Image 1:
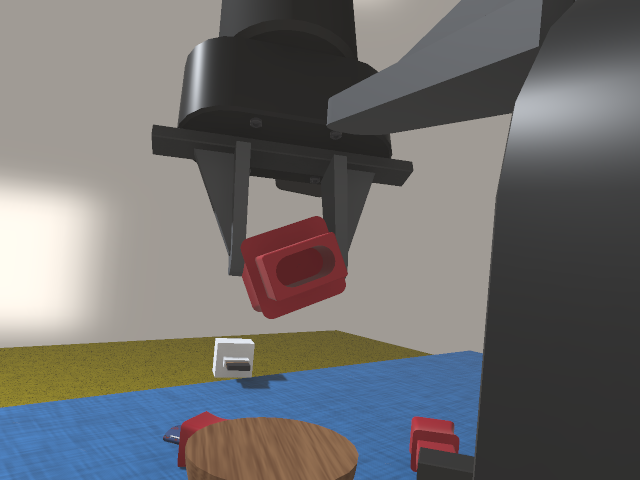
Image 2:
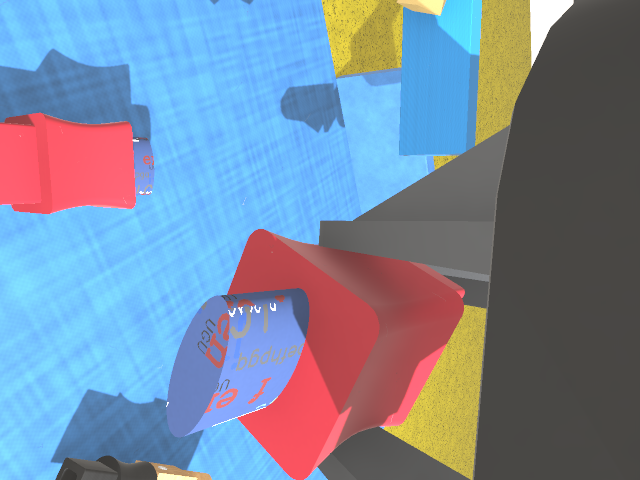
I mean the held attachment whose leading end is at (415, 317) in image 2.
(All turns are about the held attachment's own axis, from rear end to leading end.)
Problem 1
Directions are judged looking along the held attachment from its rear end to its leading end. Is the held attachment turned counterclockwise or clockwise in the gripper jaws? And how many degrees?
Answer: clockwise, 24°
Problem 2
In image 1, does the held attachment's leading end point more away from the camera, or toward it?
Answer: toward
